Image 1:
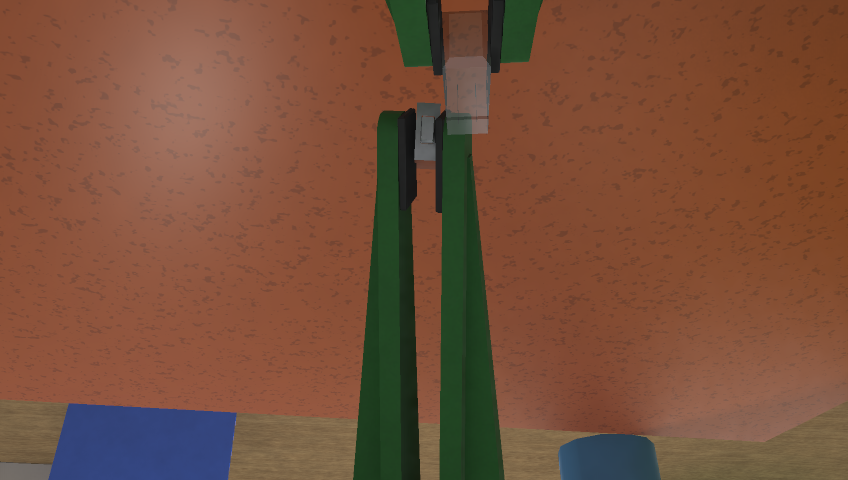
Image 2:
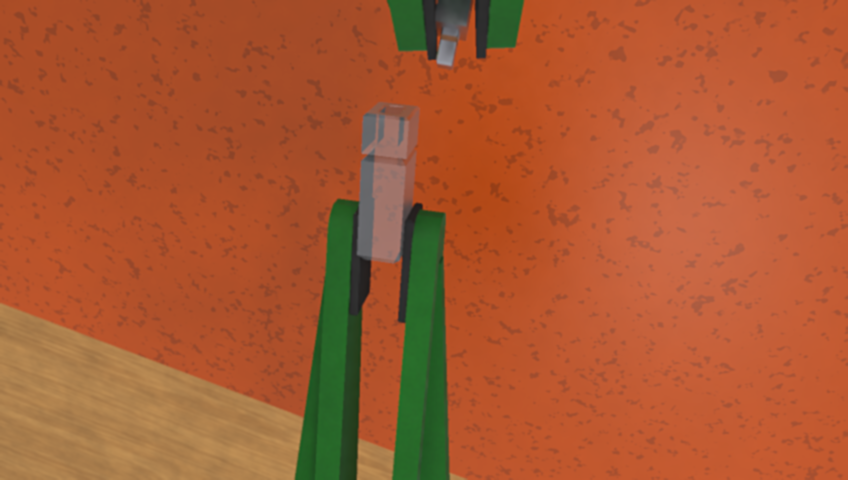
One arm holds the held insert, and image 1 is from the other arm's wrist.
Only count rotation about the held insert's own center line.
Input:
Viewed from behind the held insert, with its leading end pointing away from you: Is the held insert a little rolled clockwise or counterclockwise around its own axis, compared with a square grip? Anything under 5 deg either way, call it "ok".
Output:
ok
